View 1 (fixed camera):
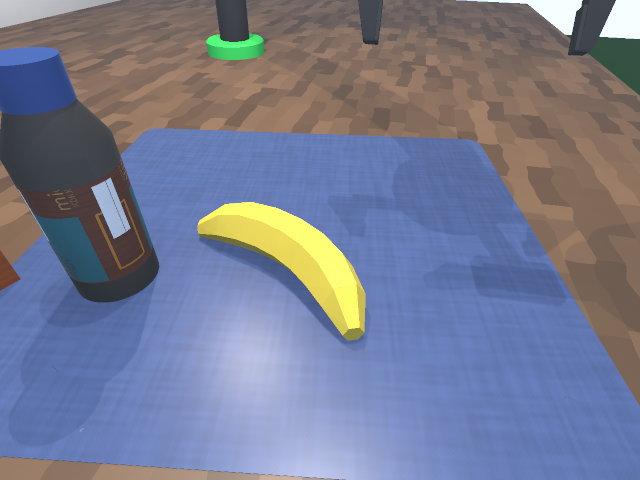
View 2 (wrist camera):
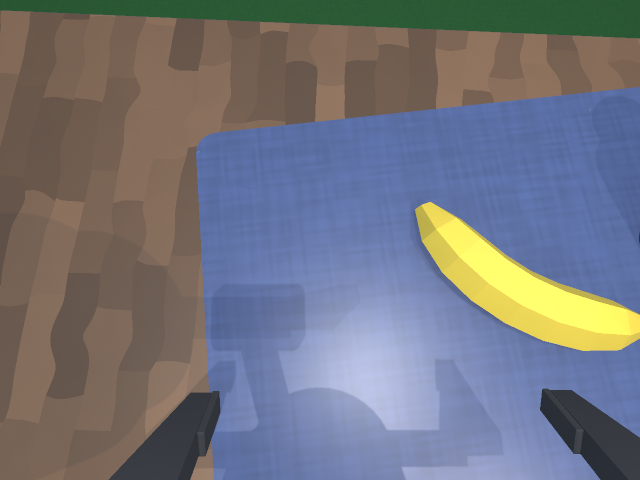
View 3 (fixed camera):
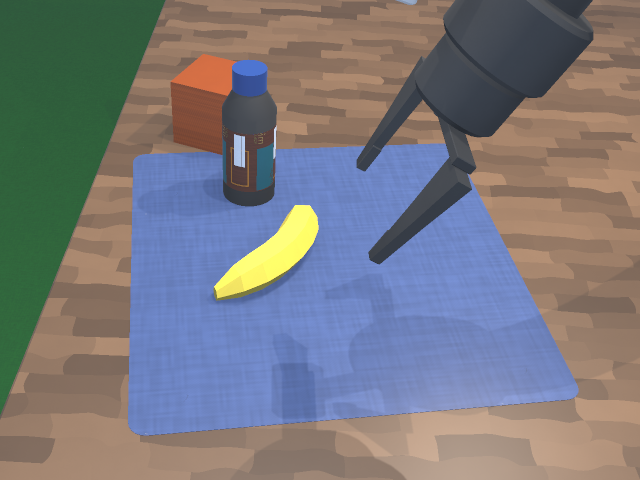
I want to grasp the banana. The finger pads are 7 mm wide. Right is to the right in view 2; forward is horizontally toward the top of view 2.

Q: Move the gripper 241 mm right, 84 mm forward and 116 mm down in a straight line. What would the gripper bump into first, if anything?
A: The bottle
